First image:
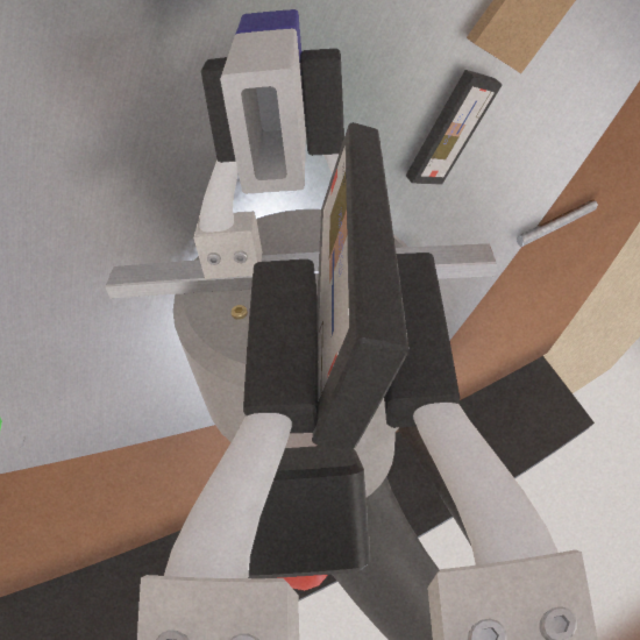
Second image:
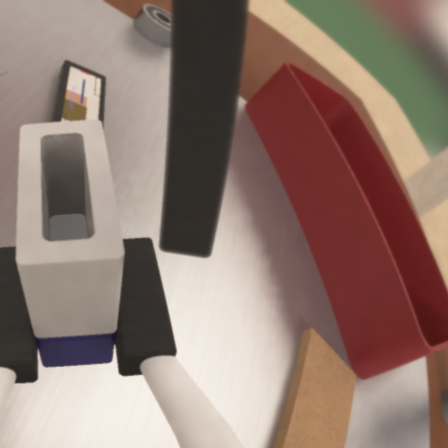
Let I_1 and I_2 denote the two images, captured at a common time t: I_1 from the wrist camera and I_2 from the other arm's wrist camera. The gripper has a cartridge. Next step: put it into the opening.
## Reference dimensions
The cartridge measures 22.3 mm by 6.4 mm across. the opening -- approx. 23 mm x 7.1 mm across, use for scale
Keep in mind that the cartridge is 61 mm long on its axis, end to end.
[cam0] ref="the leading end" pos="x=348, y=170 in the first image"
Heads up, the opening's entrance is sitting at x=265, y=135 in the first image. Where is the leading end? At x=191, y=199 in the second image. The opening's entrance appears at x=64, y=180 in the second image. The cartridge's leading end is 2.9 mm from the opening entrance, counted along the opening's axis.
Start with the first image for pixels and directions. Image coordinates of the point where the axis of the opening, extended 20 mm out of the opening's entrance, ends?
x=257, y=196
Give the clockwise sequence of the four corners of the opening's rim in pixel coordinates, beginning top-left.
x=240, y=89, x=276, y=85, x=287, y=178, x=255, y=181
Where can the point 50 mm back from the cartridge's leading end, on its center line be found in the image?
x=354, y=343
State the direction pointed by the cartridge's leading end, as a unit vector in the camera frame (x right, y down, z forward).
[-0.02, -0.67, 0.75]
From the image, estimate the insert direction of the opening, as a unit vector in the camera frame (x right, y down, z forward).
[-0.05, -0.76, 0.64]
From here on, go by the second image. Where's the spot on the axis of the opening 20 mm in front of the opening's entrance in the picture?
x=56, y=61
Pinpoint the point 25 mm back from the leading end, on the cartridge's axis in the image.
x=208, y=16
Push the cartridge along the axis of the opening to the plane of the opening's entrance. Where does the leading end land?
x=187, y=214
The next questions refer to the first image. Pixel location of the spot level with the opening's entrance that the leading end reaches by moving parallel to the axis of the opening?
x=348, y=162
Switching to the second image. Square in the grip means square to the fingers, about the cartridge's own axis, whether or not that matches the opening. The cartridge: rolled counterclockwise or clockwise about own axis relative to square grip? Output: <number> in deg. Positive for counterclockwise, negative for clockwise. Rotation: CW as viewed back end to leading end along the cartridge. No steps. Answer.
-18.9
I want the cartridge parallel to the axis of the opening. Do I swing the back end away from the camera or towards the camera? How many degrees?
towards, 7.8 degrees
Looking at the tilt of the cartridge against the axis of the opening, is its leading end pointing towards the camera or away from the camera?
towards
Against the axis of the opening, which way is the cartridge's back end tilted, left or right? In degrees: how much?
left, 3.0 degrees
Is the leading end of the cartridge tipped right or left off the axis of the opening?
right
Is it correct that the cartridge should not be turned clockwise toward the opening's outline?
Yes
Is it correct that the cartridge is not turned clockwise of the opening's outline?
No
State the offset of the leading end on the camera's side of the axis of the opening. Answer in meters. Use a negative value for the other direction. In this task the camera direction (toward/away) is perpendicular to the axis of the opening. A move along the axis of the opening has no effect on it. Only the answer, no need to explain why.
0.0049
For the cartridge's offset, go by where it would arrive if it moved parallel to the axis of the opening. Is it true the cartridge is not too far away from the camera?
Yes
